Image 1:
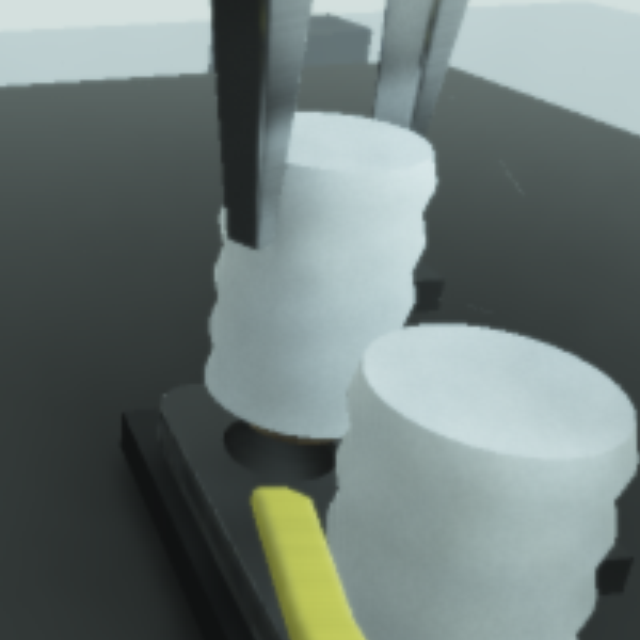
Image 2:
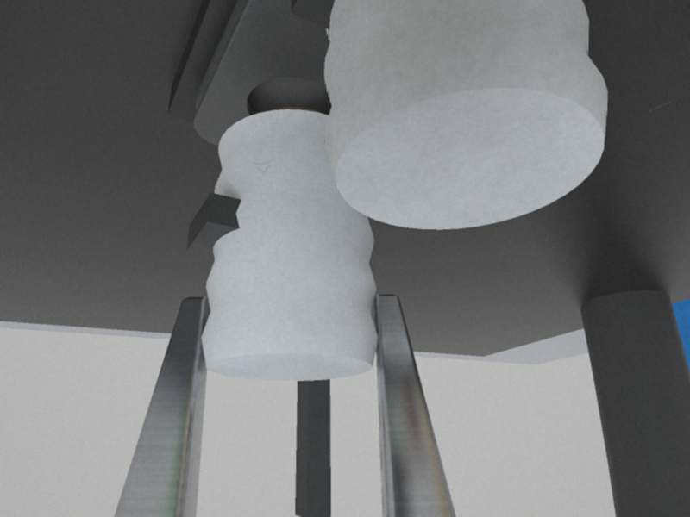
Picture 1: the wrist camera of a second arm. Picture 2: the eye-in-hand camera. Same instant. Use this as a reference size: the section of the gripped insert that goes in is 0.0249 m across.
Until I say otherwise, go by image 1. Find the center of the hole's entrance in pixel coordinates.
(280, 446)

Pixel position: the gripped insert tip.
(293, 412)

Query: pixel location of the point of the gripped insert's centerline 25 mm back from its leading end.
(307, 311)

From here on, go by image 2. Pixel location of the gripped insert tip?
(296, 135)

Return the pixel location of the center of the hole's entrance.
(291, 108)

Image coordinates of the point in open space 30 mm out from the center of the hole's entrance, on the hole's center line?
(289, 201)

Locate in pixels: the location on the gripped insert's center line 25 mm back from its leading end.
(294, 218)

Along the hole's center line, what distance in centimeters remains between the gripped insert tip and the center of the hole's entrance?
1.2 cm

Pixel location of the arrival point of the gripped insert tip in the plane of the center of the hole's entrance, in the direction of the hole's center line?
(296, 100)

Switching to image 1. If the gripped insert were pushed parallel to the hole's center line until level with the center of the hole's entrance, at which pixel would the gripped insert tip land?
(287, 456)

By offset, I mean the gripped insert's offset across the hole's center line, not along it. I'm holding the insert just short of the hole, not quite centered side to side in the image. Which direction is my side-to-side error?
Rightward.

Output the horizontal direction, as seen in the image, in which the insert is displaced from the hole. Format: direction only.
right

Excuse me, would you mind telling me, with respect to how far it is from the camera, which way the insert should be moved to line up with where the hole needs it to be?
Farther from the camera
